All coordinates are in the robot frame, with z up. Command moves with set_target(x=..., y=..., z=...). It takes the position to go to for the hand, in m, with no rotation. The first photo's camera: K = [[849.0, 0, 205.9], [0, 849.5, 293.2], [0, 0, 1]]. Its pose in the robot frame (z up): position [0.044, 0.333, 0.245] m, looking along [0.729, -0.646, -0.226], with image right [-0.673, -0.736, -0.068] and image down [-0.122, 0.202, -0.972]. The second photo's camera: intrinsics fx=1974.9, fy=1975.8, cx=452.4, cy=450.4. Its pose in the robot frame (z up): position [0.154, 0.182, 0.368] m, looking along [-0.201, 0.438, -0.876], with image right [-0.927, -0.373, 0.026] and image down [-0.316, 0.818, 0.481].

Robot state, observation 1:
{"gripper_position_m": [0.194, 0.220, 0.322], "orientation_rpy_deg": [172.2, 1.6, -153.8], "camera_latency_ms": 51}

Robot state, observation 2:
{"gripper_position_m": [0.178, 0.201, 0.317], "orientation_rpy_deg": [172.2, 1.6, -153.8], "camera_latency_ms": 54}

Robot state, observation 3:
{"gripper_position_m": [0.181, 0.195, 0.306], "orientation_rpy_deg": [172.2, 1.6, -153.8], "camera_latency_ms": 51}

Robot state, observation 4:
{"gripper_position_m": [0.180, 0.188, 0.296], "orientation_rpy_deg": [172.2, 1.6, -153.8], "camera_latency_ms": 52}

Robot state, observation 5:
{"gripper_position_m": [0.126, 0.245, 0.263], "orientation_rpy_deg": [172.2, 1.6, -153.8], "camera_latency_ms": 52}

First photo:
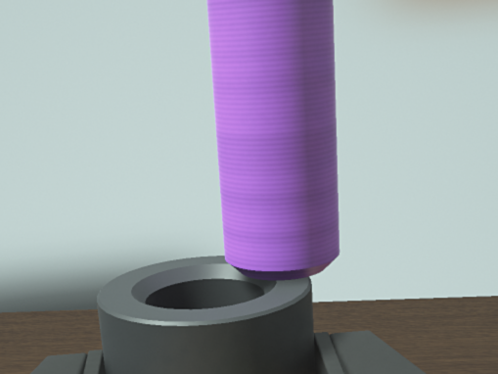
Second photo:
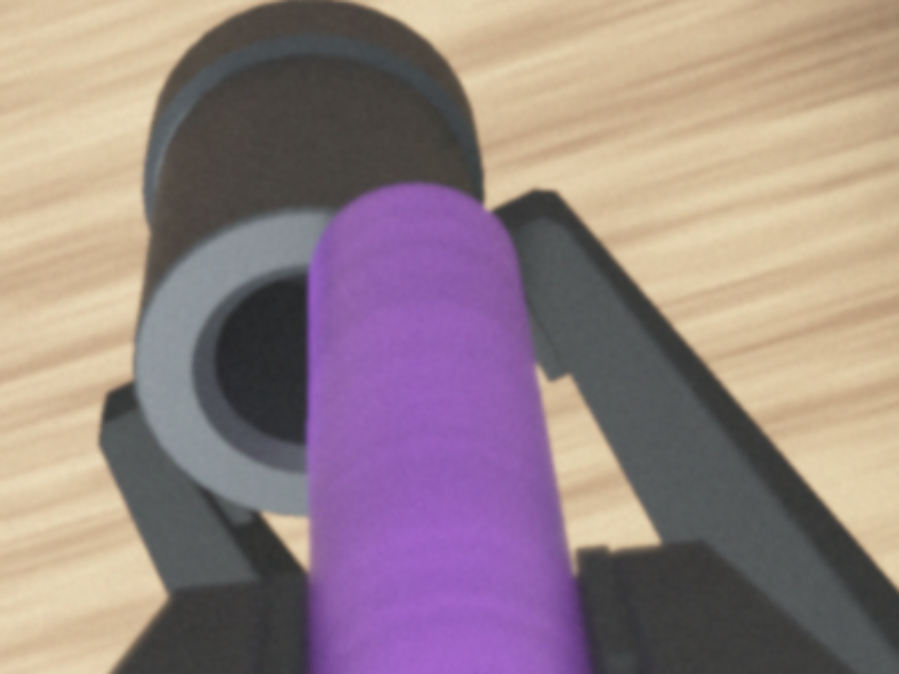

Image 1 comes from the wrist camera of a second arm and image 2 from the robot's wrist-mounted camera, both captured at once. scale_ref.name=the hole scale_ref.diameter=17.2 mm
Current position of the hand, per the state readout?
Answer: [0.126, 0.245, 0.263]
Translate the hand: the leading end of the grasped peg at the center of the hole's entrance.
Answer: set_target(x=0.130, y=0.257, z=0.262)
